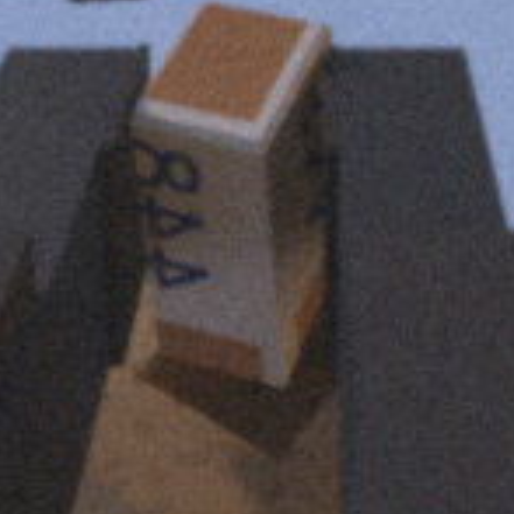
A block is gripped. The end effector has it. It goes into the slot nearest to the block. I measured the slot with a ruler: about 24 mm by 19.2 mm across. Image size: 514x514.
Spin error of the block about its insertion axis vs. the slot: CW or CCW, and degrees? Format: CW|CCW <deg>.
CCW 15
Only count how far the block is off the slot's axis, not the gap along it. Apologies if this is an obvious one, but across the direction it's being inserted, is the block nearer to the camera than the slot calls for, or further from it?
further
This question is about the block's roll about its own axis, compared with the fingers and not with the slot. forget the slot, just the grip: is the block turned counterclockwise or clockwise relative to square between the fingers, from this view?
clockwise
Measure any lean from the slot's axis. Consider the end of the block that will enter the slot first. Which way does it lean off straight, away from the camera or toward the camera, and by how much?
Away from the camera, 3°
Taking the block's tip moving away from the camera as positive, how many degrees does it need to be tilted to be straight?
-3°
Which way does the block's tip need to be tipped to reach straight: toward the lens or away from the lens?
Toward the lens, by 3°.
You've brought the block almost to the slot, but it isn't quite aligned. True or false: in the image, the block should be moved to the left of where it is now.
False
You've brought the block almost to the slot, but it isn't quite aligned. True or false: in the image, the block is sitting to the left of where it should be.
True
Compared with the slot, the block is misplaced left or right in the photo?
Left
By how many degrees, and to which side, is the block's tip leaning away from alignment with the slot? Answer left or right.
2 degrees, right
